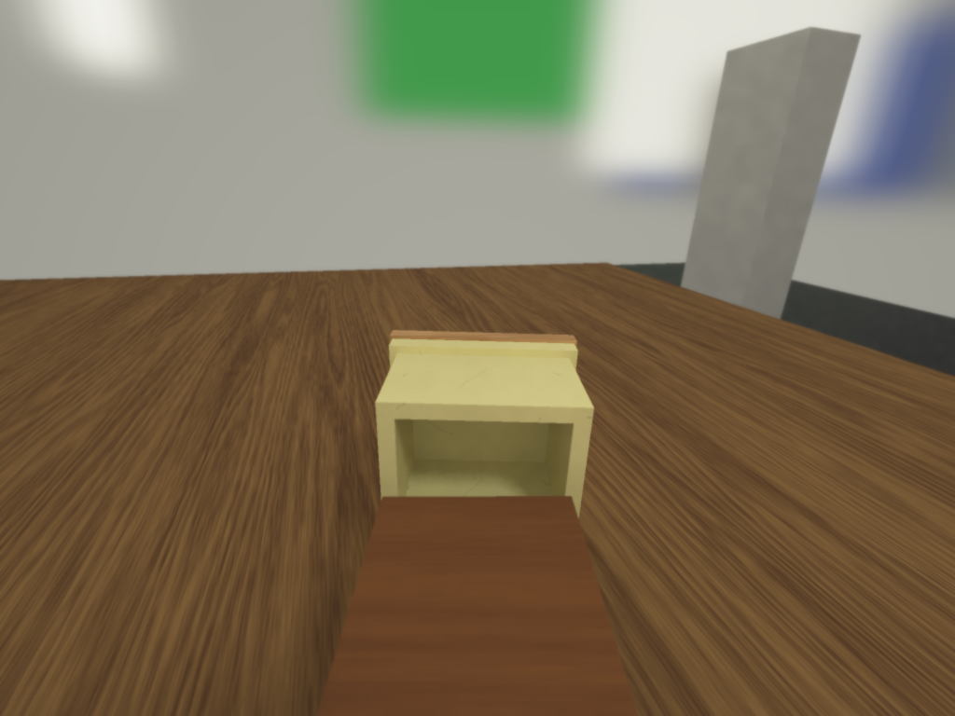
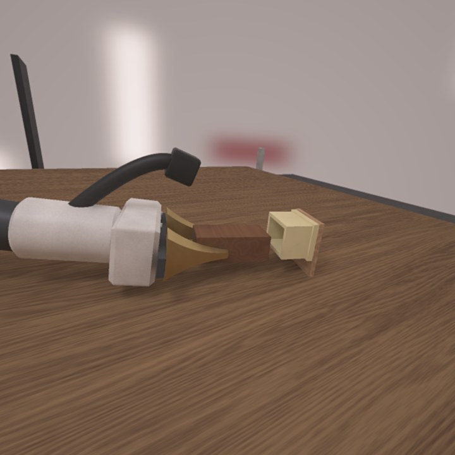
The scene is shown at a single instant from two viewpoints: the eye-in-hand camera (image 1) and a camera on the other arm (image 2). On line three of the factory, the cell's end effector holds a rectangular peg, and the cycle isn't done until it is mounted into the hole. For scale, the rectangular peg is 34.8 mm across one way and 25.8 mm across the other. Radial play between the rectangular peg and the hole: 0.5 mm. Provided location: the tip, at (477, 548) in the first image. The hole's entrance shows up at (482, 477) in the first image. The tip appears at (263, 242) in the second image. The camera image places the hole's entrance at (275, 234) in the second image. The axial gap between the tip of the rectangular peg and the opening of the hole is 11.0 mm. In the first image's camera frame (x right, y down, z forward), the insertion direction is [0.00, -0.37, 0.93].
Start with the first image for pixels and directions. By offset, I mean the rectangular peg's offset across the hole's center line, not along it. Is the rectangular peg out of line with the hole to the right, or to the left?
left
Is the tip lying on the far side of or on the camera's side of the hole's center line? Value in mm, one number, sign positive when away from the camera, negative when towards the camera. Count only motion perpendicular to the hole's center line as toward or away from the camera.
8.6
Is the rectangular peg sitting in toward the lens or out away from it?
out
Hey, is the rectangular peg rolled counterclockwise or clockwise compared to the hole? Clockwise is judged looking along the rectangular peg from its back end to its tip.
counterclockwise
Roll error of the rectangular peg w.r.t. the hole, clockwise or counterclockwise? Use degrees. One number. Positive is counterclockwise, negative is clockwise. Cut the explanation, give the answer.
2
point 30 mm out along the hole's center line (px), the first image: (484, 599)
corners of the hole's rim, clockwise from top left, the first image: (394, 418), (573, 423), (560, 529), (399, 525)
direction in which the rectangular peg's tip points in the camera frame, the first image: [0.00, -0.36, 0.93]
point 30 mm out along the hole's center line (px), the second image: (246, 235)
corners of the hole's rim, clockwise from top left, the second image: (270, 216), (284, 228), (280, 254), (266, 239)
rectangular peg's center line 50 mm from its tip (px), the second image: (215, 242)
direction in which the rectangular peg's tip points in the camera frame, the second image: [0.97, 0.00, 0.22]
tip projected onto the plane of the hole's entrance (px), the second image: (273, 241)
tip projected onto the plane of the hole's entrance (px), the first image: (477, 510)
